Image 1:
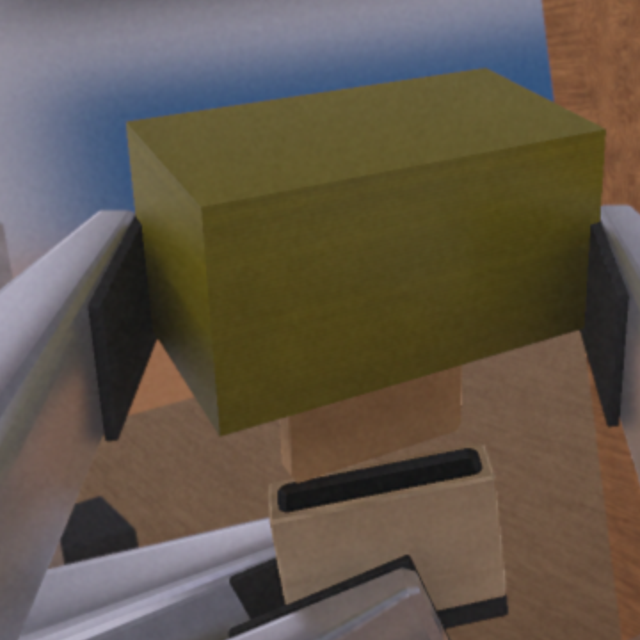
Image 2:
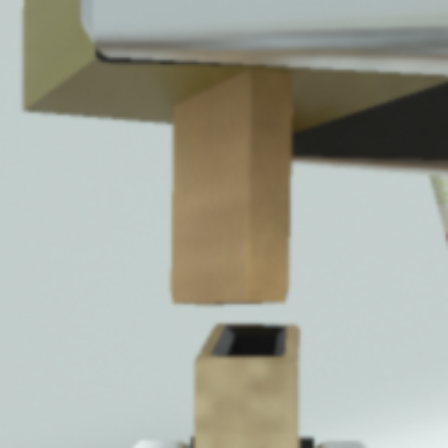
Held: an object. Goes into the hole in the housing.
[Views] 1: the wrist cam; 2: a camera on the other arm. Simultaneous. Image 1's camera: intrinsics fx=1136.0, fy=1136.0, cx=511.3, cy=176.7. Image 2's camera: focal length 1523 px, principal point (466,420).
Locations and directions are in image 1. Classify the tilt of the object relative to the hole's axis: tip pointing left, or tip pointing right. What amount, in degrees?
left, 6°
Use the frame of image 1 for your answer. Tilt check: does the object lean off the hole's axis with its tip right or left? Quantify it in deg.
left, 6°
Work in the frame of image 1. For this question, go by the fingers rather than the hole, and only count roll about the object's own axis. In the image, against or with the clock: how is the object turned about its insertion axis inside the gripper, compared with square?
against the clock
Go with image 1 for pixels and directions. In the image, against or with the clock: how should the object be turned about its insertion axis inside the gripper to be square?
with the clock
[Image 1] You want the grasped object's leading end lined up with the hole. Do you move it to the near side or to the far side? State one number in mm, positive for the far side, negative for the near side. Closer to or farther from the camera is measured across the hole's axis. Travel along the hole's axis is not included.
-2
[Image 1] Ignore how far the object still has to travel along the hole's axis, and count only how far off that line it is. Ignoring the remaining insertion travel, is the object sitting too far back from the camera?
Yes.
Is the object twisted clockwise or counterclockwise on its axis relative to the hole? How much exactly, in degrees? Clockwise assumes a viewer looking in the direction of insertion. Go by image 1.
counterclockwise, 19°
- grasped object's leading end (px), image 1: (374,448)
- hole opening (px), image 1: (380,479)
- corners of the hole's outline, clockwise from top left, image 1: (284,488), (470,451), (476,470), (285,508)
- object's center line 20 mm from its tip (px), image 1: (372,319)
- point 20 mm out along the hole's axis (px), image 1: (361,352)
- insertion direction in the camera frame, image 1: [0.08, 0.92, 0.38]
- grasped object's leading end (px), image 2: (225,303)
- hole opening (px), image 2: (252,339)
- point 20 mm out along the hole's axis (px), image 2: (252,120)
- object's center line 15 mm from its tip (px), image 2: (228,140)
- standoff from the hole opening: 3 mm
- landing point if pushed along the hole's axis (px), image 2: (225,339)
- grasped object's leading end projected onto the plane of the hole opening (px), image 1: (377,468)
